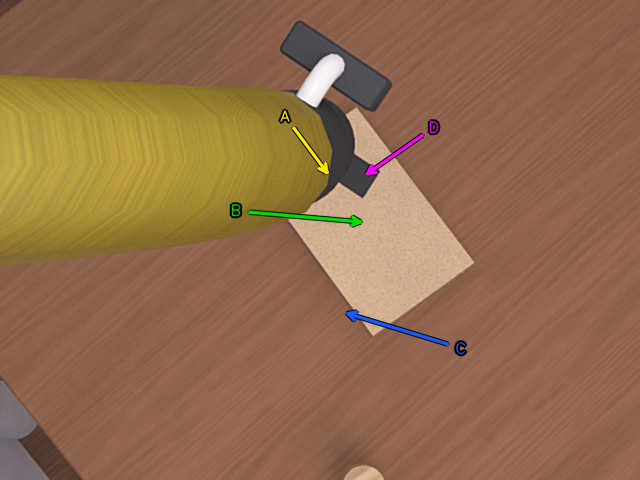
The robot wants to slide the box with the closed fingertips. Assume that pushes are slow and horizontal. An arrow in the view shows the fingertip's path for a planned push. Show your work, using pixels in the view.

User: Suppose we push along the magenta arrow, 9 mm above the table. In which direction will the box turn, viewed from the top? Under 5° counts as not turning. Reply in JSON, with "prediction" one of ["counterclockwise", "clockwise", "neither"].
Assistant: Center of mass: (363, 221)
Path: (422, 135) to (367, 173)
Looking along the push, its line passes 31 mm right of the center of mass.
Pushing on the right turns it counterclockwise.
Answer: {"prediction": "counterclockwise"}
